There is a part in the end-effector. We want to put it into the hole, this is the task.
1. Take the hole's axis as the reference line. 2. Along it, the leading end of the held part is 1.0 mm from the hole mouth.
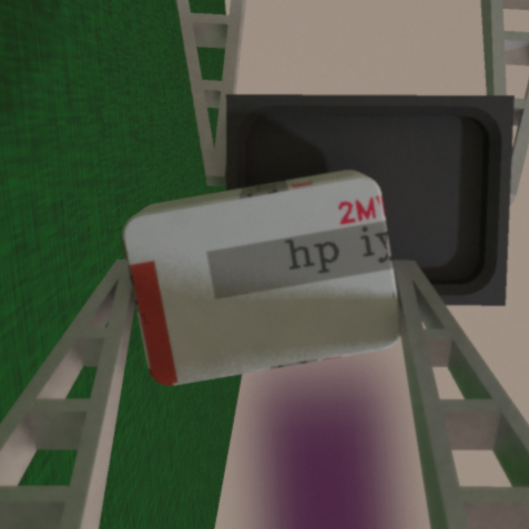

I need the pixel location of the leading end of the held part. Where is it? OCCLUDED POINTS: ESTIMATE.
(263, 264)
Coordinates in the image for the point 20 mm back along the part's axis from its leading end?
(263, 280)
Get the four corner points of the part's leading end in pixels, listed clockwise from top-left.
(137, 209), (363, 169), (387, 319), (166, 357)
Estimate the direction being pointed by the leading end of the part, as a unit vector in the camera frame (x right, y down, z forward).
[-0.01, -0.15, 0.99]
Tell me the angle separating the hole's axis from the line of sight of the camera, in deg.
8 degrees
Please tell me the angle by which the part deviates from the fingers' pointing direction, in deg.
28 degrees
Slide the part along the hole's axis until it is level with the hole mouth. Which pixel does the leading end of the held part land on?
(263, 264)
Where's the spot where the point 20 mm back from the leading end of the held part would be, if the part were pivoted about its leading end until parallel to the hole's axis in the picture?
(263, 280)
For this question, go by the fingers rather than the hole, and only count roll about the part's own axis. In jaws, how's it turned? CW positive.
-10°
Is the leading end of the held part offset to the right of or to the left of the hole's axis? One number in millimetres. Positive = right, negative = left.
-21.3
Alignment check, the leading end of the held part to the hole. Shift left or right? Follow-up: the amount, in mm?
Right, 21.3 mm
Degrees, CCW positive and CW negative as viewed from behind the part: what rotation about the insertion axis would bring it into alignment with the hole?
-10°
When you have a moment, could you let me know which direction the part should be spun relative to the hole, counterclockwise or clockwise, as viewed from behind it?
Clockwise
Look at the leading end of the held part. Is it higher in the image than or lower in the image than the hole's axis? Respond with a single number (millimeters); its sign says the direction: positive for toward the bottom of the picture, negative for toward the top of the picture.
+12.8
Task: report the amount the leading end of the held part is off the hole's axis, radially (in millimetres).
24.9 mm
